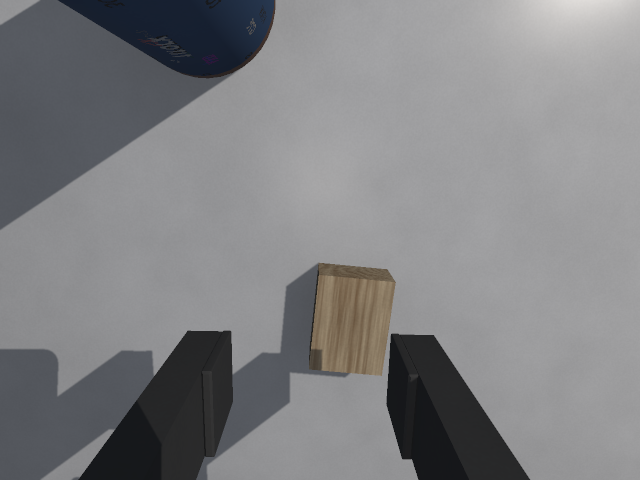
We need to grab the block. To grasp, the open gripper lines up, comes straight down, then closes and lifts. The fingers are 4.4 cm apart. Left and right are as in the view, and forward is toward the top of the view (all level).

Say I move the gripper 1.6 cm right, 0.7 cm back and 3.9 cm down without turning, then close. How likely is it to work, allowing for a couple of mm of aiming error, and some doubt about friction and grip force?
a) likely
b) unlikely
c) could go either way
c

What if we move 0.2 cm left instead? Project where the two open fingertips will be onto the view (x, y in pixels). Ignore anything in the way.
(226, 366) and (382, 369)

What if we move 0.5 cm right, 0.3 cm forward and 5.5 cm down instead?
(272, 292) and (377, 294)

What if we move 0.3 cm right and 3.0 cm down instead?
(258, 323) and (381, 325)

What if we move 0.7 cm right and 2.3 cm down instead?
(268, 330) and (397, 333)

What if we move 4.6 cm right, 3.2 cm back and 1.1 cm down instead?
(385, 437) and (518, 438)

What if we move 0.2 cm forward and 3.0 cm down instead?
(249, 318) and (373, 320)
